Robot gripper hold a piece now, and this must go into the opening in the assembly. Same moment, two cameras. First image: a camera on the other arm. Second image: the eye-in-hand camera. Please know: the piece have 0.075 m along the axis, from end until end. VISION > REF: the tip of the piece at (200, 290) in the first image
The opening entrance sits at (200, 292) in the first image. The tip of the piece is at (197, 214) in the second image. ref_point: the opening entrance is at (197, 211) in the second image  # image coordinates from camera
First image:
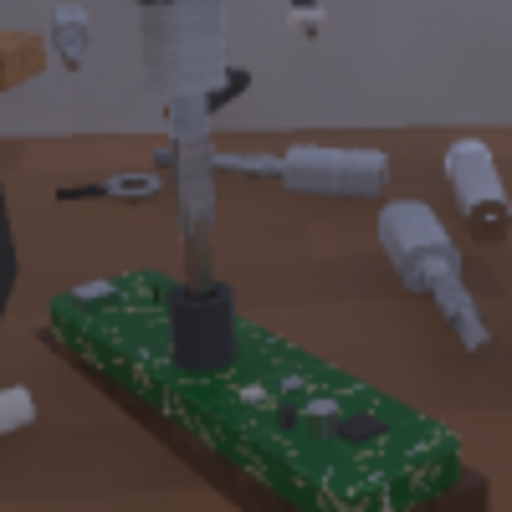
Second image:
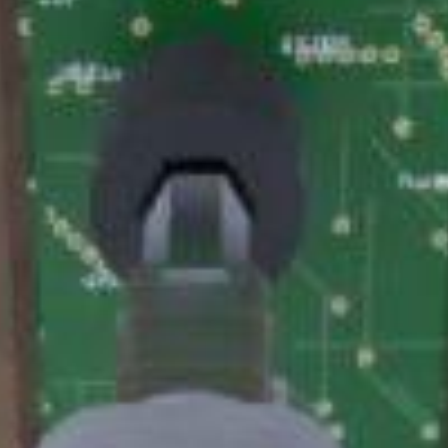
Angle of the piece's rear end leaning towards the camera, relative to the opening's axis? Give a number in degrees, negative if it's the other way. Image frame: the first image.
0.1

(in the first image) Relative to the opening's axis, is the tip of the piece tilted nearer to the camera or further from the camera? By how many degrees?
further, 0.1°
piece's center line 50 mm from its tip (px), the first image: (184, 60)
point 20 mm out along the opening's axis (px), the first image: (193, 204)
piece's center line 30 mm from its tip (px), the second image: (192, 406)
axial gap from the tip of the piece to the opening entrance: 0.6 mm
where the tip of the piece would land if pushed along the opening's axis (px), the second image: (197, 211)
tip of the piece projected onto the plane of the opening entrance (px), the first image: (200, 292)
